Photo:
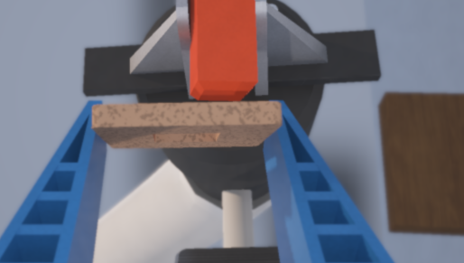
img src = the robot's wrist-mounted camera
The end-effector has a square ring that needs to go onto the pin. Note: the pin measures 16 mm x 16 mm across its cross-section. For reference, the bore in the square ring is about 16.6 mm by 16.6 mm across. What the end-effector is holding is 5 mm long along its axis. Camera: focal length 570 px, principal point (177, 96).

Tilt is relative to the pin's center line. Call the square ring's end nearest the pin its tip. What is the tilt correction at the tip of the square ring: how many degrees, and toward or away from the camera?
2° away from the camera
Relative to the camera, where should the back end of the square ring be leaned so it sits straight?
Toward the camera
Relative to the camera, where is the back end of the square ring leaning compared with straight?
Away from the camera
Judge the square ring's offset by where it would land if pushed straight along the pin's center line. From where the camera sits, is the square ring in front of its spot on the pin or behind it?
in front
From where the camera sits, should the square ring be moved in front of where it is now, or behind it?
behind
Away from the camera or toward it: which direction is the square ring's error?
Toward the camera.
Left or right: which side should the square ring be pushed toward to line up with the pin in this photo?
right
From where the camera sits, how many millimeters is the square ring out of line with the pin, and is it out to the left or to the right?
10.1 mm, to the left
